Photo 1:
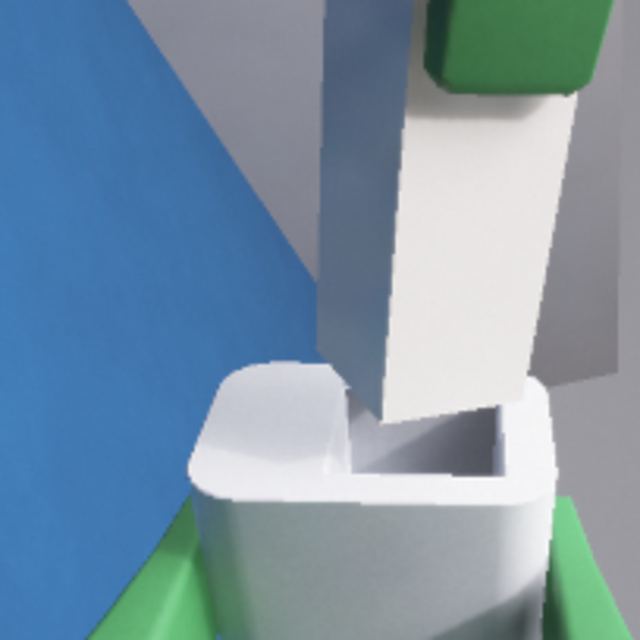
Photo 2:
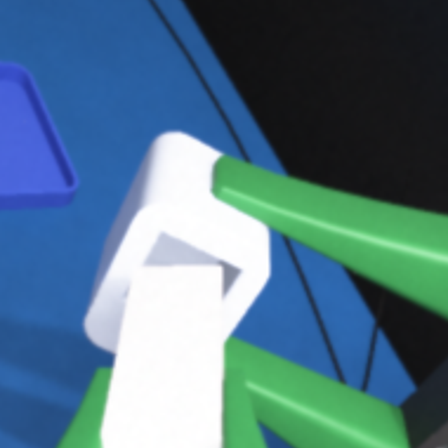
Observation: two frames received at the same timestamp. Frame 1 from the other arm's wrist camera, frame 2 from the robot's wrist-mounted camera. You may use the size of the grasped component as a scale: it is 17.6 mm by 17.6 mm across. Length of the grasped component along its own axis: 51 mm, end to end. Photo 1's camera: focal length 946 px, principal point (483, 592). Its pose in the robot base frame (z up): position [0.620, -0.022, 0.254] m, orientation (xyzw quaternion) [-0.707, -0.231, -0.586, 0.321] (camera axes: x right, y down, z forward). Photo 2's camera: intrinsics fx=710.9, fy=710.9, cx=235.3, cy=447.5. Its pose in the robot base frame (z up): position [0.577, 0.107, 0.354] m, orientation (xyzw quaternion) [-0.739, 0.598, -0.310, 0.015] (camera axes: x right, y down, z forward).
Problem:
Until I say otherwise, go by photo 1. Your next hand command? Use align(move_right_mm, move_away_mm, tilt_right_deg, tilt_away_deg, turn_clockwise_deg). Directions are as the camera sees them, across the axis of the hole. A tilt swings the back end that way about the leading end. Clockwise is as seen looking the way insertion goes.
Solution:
align(0.0, 0.0, -6, -1, 30)
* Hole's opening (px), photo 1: (418, 426)
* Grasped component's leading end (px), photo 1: (417, 375)
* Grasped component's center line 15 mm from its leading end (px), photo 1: (430, 244)
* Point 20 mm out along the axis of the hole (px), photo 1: (416, 262)
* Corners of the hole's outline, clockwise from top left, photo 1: (345, 384), (497, 388), (501, 474), (327, 470)
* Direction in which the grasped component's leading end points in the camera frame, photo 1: [-0.13, 0.76, 0.63]
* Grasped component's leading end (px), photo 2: (180, 304)
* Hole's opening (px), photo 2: (182, 285)
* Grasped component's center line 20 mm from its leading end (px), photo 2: (175, 359)
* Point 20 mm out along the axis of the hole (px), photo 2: (175, 344)
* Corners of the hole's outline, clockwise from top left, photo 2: (160, 231), (243, 271), (202, 333), (124, 299)
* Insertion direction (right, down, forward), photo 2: [0.02, -0.74, 0.67]
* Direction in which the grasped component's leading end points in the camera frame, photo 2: [-0.01, -0.67, 0.74]
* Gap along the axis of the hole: 6.9 mm
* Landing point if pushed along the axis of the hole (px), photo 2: (182, 285)
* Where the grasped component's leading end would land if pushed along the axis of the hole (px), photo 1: (418, 427)
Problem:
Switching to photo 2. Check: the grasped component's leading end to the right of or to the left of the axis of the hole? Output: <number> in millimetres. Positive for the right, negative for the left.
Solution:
0.0
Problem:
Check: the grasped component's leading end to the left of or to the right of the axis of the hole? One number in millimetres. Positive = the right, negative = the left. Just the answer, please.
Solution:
0.0
